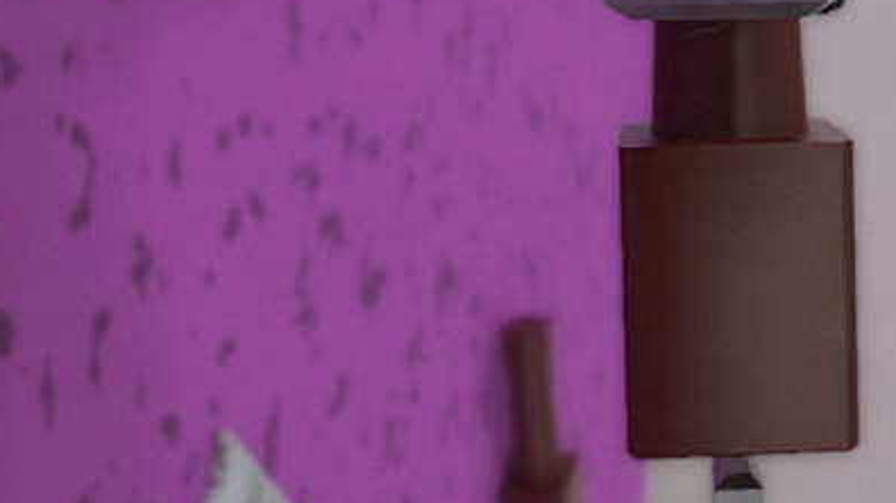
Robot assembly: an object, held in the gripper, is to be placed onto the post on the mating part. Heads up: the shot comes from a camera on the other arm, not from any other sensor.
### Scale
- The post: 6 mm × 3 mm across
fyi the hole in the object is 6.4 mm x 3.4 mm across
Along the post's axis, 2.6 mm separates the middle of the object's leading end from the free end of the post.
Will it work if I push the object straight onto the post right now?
Yes. It's lined up and straight, so push it straight on.
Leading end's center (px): (737,420)
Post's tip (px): (736,463)
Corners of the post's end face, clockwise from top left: (722,453), (746,452), (751,473), (726,474)
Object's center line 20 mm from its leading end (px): (728,87)
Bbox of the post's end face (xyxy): [722, 452, 751, 474]
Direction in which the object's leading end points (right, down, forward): [0.02, 1.00, 0.05]
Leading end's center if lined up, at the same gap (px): (735,420)
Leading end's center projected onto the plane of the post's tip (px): (737,462)
